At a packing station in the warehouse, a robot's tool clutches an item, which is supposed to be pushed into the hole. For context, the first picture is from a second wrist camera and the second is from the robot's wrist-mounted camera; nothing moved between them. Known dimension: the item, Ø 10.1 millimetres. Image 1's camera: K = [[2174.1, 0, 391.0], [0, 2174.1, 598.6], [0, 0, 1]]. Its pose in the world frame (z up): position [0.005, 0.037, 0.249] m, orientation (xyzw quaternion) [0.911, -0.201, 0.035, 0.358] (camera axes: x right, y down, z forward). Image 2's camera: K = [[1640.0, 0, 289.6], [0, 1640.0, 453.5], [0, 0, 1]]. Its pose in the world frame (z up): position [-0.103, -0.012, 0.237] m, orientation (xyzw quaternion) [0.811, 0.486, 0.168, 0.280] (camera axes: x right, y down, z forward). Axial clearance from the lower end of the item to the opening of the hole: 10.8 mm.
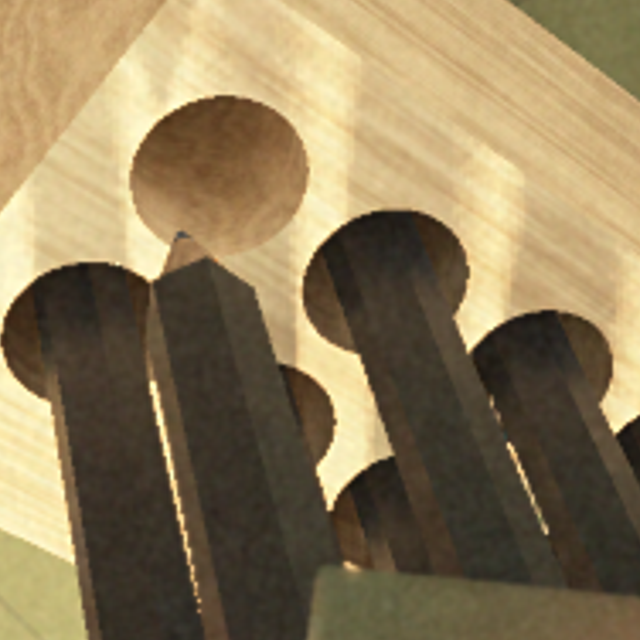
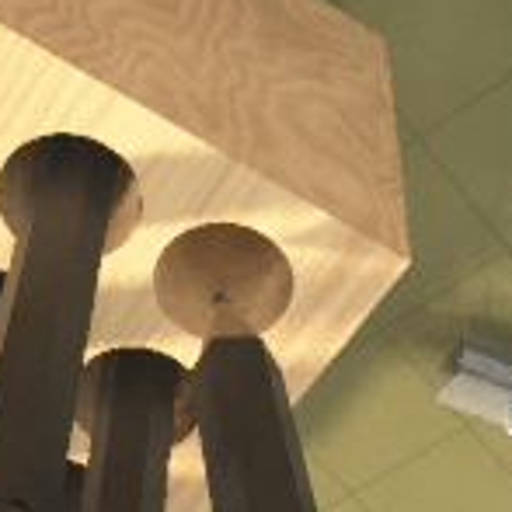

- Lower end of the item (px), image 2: x=219, y=295
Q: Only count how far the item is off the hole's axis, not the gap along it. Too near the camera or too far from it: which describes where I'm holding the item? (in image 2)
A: Too near the camera.
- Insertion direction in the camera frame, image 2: [0.00, -0.62, 0.79]
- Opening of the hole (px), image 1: x=220, y=178
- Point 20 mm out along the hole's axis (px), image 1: x=253, y=289
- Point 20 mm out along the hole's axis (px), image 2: x=217, y=378
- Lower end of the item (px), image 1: x=181, y=235
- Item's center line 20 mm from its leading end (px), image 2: x=239, y=388
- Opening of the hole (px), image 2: x=223, y=283
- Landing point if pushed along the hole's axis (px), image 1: x=165, y=177
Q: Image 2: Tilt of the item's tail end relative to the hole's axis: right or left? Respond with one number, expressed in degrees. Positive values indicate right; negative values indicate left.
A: 8
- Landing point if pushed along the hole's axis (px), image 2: x=222, y=246
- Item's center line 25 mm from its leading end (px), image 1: x=210, y=353
